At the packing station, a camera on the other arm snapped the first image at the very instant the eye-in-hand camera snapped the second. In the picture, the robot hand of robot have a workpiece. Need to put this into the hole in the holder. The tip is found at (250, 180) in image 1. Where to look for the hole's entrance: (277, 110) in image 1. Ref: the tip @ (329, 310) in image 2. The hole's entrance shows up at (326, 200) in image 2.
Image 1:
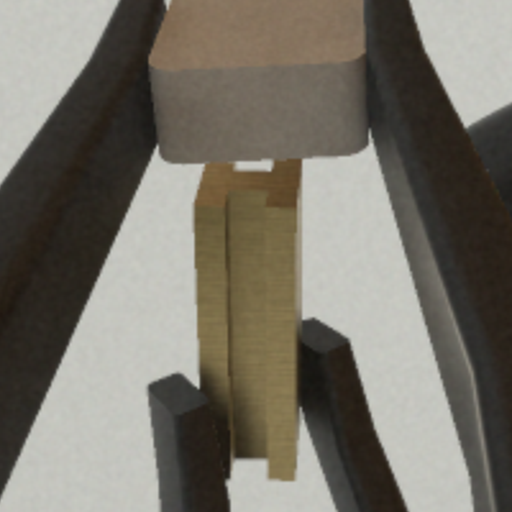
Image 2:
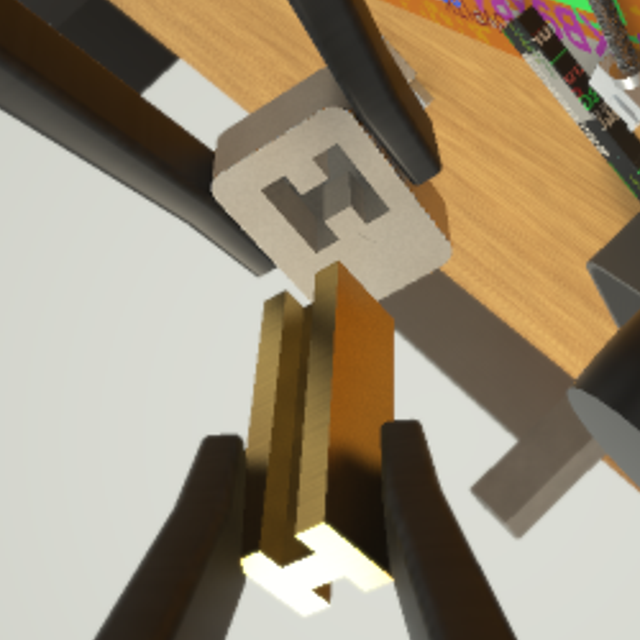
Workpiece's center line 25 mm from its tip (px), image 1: (251, 292)
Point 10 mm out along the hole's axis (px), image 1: (281, 162)
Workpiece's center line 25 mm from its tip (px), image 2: (324, 401)
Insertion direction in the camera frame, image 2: [-0.08, -0.71, 0.70]
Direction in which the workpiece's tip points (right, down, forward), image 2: [-0.02, -0.74, 0.67]
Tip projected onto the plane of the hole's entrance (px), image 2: (328, 251)
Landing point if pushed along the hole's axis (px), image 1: (241, 85)
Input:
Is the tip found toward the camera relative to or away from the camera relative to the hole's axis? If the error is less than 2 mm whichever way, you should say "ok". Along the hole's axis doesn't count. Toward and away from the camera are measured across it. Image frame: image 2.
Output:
Away
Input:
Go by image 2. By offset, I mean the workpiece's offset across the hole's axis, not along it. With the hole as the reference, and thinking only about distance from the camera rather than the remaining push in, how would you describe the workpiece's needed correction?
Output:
Closer to the camera
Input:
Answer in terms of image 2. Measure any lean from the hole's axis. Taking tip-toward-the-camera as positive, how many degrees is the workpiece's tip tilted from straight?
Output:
2.3 degrees
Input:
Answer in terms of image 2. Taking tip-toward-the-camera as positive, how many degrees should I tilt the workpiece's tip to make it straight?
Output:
-2.3 degrees
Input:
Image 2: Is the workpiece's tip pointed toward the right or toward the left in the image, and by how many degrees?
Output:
Toward the right, 2.9°
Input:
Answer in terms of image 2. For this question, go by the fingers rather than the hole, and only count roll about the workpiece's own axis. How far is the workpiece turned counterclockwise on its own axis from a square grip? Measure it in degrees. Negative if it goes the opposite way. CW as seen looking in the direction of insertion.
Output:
31.4
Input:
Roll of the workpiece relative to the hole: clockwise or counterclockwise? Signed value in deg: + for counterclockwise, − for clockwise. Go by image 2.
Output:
1.8
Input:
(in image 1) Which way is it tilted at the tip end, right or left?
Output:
right
